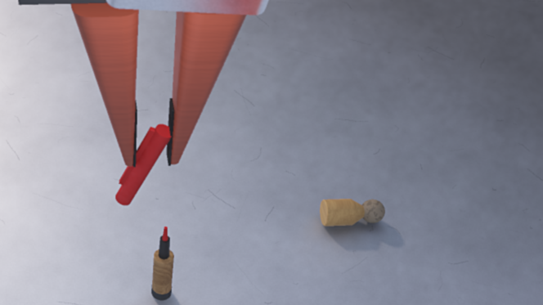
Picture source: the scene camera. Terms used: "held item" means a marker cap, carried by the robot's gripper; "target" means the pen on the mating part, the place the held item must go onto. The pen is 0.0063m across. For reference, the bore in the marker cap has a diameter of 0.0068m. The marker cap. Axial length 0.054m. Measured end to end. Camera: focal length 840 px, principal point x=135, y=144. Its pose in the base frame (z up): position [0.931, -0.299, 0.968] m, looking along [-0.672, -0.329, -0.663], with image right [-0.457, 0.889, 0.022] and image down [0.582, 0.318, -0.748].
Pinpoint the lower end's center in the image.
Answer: x=122, y=199
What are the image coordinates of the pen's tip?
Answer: x=165, y=227
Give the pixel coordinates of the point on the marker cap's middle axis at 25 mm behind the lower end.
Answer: x=141, y=169
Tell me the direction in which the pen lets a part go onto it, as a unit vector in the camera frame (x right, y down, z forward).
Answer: [-0.02, 0.75, 0.66]
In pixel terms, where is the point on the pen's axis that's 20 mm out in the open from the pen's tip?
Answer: x=167, y=201
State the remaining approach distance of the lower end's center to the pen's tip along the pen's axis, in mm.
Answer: 21.4 mm
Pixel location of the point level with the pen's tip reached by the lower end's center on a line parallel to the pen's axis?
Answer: x=122, y=227
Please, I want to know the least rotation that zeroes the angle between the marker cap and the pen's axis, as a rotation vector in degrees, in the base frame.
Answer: [20, 7, 0]
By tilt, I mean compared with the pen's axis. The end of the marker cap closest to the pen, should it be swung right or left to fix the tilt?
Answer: It should be swung right.
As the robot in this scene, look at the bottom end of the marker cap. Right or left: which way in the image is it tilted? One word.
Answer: left
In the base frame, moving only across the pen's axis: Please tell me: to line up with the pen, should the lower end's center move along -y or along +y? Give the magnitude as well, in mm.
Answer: 20.8 mm +y
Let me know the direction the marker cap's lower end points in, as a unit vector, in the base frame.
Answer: [0.11, -0.34, -0.93]
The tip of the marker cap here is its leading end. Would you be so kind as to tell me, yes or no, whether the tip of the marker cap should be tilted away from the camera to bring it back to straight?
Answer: No
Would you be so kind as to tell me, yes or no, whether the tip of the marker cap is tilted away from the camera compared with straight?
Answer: Yes
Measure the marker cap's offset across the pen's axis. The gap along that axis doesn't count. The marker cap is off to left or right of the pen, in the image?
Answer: Left
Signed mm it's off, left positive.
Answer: 23.5 mm
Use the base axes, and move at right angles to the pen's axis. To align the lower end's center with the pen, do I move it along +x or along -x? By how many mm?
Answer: 10.9 mm -x
